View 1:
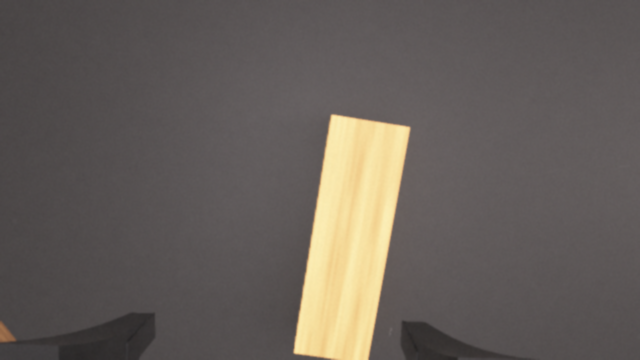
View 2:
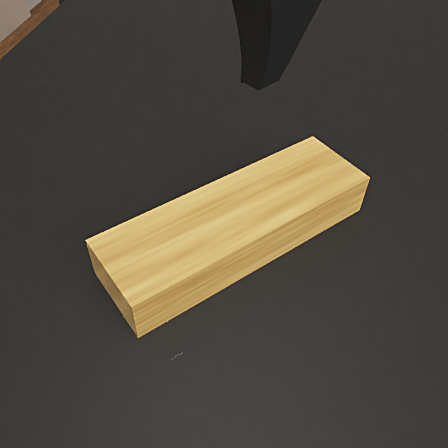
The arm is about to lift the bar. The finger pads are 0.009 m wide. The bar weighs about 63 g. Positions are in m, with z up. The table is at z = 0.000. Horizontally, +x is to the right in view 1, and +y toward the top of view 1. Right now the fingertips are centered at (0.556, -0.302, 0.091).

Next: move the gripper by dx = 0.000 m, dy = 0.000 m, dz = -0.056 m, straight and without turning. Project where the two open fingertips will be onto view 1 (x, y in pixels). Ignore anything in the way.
(204, 267) and (375, 273)

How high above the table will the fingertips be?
0.036 m

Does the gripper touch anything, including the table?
No.
